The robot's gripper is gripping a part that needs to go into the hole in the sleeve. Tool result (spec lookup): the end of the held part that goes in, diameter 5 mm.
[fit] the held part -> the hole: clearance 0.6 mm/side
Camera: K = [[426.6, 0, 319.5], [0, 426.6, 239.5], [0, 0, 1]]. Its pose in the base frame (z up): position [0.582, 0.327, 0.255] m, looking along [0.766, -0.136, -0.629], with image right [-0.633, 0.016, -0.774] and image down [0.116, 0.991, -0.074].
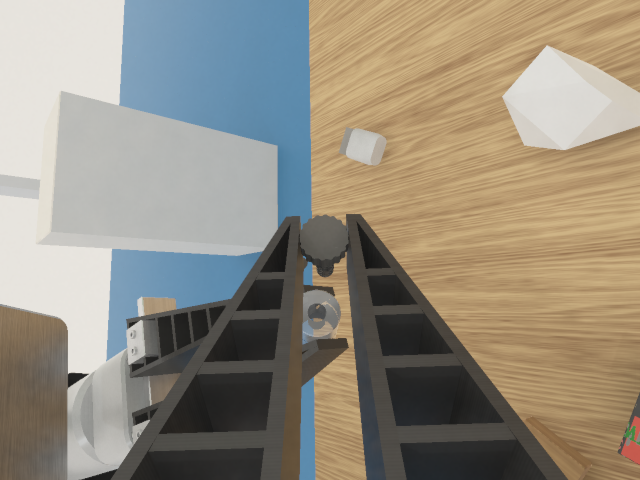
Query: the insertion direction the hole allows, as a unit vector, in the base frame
[0.76, 0.27, -0.59]
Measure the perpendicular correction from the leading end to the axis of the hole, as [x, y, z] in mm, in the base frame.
[0.0, 6.0, 2.8]
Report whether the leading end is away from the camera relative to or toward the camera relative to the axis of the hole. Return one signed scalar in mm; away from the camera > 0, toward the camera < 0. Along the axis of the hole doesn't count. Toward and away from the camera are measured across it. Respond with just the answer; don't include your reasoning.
+6.4
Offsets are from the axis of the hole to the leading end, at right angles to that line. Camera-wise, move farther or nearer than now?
Nearer
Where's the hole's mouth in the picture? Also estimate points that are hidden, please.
(316, 312)
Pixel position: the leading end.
(325, 269)
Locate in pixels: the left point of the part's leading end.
(316, 269)
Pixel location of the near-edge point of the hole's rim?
(316, 321)
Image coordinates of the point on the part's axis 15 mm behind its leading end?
(324, 248)
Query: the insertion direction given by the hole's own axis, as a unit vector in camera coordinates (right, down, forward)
[-0.01, 0.40, 0.92]
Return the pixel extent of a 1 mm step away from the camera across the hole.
3.0
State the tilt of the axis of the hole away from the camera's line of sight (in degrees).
14 degrees
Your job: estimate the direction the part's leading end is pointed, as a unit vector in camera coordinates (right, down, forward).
[0.02, 0.42, 0.91]
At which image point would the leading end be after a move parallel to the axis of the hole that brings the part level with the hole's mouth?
(323, 293)
